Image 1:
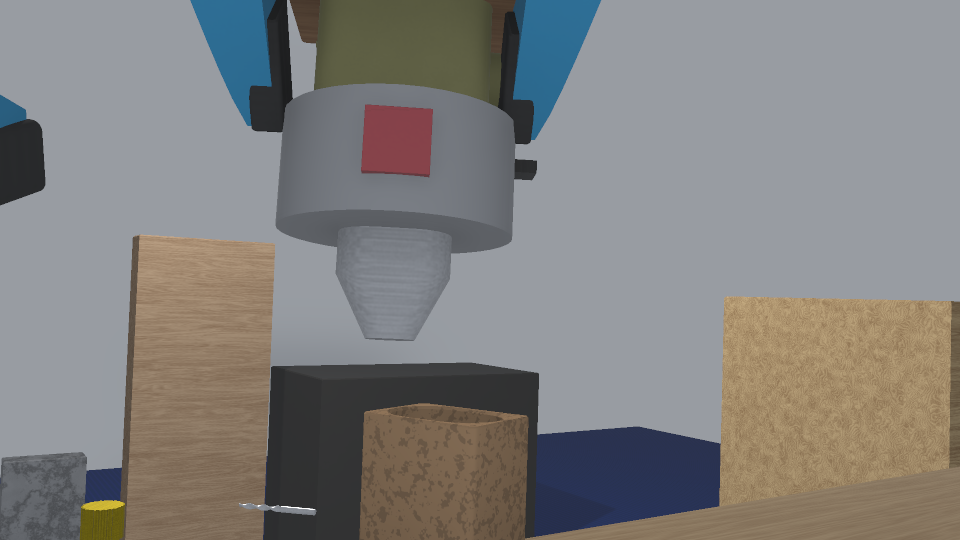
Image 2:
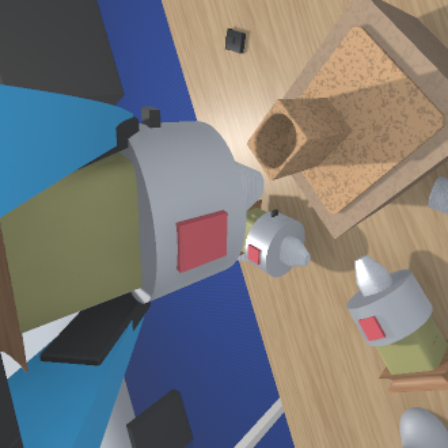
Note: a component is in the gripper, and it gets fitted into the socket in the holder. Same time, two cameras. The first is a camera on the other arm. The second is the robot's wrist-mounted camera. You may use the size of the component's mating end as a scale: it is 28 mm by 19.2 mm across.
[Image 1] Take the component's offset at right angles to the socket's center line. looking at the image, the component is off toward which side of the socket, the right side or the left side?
the left side
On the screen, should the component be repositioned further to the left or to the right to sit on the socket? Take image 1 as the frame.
It should be repositioned further to the right.
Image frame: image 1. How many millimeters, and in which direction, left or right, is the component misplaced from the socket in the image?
14.8 mm, left
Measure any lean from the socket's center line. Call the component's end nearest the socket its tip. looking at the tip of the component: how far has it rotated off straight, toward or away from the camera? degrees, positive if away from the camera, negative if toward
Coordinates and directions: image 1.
-6°
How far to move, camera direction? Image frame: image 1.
9.9 mm away from the camera.
